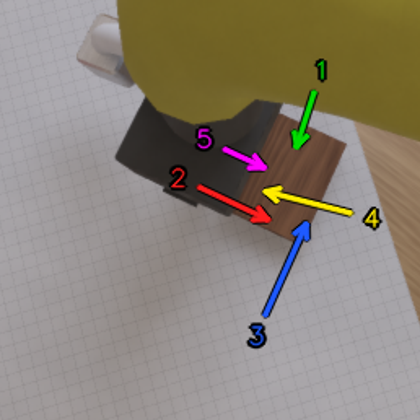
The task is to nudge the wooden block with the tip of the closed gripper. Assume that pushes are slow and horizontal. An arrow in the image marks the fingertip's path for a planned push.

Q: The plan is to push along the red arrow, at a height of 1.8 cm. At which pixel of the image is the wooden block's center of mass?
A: [286, 178]

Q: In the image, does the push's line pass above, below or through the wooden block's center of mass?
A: Below it

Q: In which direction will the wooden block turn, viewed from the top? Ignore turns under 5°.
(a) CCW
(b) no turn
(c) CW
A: a
